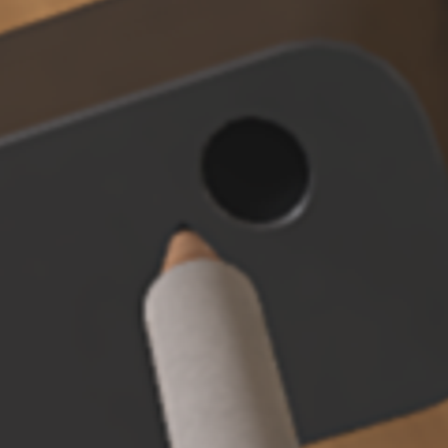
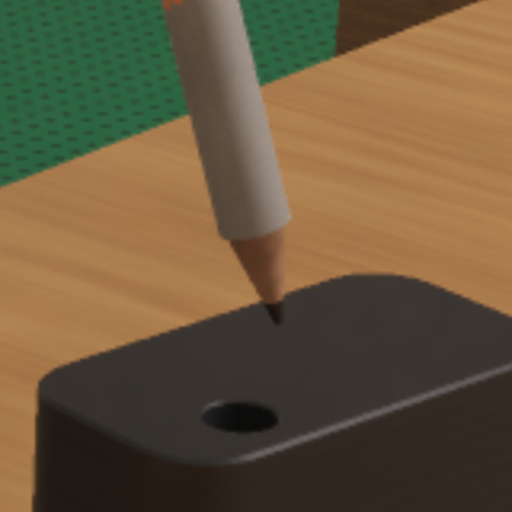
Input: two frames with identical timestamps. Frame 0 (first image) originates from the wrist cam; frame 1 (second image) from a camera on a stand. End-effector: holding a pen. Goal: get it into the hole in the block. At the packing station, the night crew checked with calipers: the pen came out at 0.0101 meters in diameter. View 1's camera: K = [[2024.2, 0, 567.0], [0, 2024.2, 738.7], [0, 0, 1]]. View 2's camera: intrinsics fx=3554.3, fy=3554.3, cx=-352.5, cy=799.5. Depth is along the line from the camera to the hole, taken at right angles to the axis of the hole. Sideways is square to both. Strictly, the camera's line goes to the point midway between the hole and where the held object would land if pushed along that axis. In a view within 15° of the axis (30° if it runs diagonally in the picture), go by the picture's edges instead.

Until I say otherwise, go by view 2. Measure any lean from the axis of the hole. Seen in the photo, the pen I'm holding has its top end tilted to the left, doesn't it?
Yes

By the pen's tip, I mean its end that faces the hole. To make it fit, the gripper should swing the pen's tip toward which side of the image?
Left

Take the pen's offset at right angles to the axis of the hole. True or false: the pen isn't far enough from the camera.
False

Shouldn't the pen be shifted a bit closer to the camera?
Yes

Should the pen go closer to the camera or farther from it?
Closer

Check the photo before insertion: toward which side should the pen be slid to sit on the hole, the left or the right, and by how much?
The left, 4.5 mm

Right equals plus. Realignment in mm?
-4.5 mm

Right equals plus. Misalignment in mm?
4.5 mm

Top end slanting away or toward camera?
away

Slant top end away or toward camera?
toward
